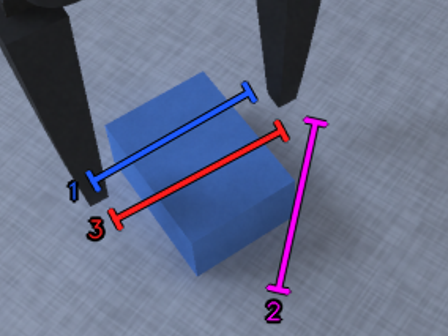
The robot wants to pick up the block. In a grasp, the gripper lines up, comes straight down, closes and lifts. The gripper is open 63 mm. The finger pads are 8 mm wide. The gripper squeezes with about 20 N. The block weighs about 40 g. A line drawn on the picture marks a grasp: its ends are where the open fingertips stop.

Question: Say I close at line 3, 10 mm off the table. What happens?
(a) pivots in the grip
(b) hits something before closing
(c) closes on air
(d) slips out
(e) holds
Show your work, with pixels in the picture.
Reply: Open fingertips: [115, 219] and [281, 130]
Way in: clear.
The fingers overlap it by 12 mm from their tips.
Width at the pads: 38 mm
Once gripped, the pads press on it head-on.
Weight: about 40 g
Center of mass: [200, 170], 1 mm horizontally from the middle of where it's gripped
The pads can hold that.
Answer: e
